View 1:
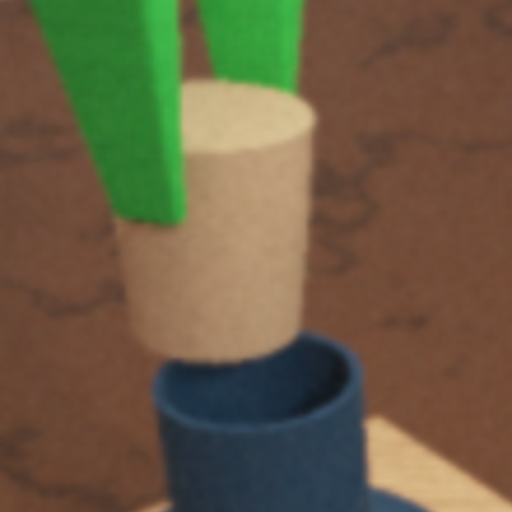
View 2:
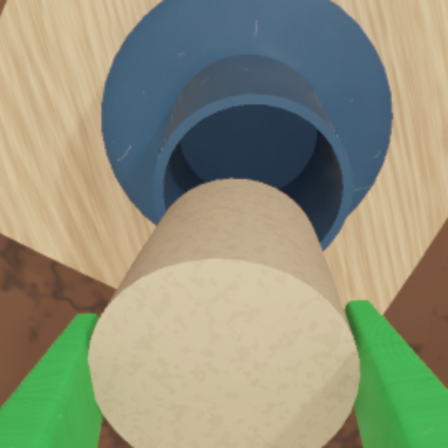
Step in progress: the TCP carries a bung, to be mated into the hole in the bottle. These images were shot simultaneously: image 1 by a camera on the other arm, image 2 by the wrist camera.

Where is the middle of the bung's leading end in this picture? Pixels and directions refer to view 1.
(216, 323)
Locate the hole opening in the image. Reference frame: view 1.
(257, 377)
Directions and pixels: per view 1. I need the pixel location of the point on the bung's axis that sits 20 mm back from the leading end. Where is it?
(212, 217)
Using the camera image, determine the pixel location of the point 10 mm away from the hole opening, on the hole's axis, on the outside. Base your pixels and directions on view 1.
(252, 326)
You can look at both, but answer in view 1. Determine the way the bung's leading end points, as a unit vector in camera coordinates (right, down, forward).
[-0.05, 0.85, 0.52]
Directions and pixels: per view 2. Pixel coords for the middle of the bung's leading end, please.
(235, 257)
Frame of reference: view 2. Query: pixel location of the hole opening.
(253, 192)
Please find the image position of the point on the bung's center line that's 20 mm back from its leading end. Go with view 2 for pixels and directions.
(229, 312)
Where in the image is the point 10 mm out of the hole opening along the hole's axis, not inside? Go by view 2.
(255, 214)
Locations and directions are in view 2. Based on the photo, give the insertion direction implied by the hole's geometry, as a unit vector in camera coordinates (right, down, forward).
[0.00, -0.27, 0.96]
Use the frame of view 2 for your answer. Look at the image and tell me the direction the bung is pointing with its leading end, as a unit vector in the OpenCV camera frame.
[0.05, -0.21, 0.98]
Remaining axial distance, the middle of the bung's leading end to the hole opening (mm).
7.3 mm
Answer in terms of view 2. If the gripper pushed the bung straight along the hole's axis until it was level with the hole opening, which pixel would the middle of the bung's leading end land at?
(235, 239)
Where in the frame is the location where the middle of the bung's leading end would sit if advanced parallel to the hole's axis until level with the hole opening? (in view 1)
(220, 359)
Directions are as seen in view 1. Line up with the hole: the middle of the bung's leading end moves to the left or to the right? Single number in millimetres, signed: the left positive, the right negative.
-6.0
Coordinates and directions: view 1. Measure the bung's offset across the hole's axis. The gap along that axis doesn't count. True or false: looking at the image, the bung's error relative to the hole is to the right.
False
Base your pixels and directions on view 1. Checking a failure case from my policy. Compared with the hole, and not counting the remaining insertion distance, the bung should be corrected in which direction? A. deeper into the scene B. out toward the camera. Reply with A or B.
B
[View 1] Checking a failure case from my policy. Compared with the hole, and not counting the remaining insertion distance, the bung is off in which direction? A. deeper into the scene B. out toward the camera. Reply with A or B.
A
